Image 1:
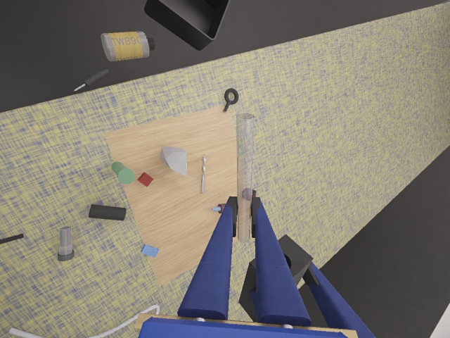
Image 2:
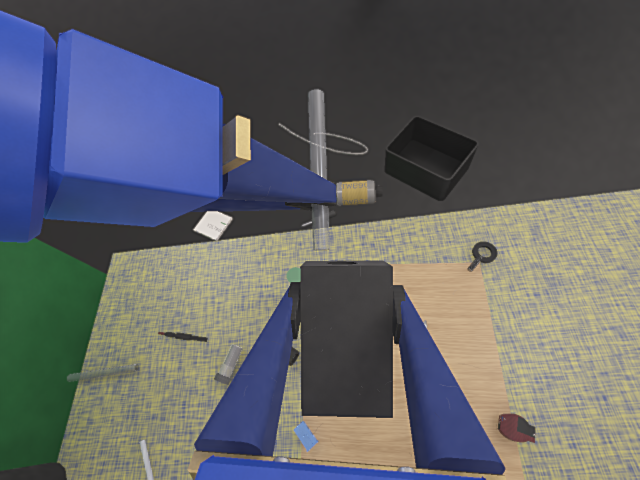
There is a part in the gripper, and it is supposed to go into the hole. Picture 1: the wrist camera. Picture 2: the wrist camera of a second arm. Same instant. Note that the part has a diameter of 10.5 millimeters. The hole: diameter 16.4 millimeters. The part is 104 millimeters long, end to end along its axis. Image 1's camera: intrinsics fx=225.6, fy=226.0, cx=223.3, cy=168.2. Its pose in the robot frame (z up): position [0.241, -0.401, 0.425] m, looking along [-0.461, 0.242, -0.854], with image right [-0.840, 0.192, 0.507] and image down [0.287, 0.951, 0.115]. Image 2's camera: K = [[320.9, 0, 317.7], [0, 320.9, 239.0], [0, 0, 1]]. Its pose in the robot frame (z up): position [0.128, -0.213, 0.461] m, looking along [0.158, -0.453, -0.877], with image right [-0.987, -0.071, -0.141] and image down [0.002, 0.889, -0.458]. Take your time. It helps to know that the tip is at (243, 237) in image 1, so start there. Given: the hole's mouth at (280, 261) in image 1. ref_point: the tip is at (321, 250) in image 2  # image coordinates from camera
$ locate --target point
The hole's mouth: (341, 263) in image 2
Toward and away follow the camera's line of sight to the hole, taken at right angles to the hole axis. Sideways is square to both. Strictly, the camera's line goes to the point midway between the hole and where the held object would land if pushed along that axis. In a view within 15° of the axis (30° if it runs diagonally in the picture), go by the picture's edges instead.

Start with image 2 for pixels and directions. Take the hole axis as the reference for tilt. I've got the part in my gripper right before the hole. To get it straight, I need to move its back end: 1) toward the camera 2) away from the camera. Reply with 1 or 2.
1
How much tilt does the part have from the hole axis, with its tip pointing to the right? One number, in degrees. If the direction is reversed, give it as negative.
2
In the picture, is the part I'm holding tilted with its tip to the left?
No
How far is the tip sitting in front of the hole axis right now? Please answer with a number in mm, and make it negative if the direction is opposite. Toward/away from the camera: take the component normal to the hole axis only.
-31.2
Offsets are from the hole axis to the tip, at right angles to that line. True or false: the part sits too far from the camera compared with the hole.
True
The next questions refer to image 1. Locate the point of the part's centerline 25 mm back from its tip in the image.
(244, 216)
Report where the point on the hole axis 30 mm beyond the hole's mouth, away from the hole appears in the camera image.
(290, 239)
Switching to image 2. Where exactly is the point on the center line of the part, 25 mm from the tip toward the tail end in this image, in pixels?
(320, 210)
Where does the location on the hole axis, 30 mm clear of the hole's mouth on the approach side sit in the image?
(341, 206)
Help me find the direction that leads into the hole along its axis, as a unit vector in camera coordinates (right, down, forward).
[0.01, 1.00, 0.02]
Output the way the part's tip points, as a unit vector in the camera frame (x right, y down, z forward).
[0.03, 0.99, -0.12]
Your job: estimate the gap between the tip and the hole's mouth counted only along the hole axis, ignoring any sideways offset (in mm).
5.3
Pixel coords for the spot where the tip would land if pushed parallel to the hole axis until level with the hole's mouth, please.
(321, 258)
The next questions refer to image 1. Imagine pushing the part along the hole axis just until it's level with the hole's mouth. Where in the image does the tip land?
(242, 241)
